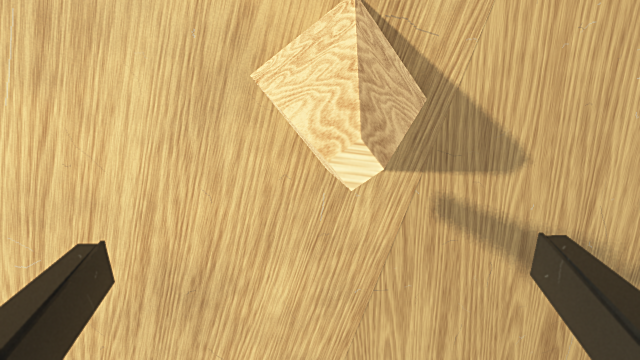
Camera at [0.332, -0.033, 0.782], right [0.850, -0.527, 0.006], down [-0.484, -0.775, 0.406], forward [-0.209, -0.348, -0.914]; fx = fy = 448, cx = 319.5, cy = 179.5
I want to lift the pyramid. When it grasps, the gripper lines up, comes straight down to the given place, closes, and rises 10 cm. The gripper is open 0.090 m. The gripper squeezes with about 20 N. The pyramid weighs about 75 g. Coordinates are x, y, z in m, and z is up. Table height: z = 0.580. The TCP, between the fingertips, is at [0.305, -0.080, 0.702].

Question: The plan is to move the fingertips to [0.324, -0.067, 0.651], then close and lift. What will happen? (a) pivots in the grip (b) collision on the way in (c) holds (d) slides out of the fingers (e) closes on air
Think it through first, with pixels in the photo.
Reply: Open fingertips: [202, 102] and [503, 97]
Their height above the table: 0.071 m
Way in: clear.
The fingers overlap it by 0.023 m from their tips.
They meet a corner or a slope.
That's too steep for friction to hold.
Answer: d

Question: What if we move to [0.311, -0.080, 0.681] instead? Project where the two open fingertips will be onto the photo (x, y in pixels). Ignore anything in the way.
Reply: [165, 201] and [520, 194]
